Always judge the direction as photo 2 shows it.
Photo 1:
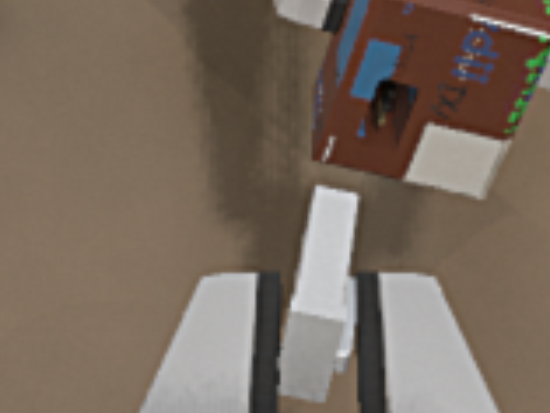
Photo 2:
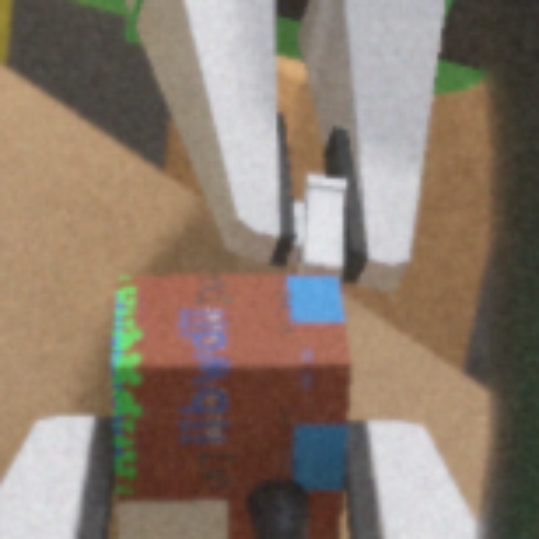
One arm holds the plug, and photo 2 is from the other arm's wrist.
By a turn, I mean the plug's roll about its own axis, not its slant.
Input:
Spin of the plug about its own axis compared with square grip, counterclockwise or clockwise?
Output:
Counterclockwise
